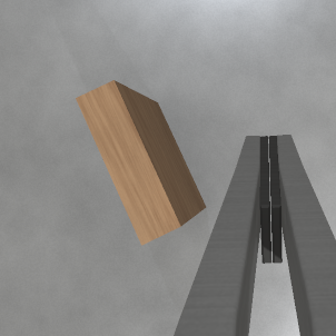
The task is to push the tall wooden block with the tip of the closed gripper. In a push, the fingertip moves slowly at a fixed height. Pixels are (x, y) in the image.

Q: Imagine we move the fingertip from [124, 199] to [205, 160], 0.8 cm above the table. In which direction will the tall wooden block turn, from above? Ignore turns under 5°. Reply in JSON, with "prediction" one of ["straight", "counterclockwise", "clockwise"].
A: {"prediction": "counterclockwise"}
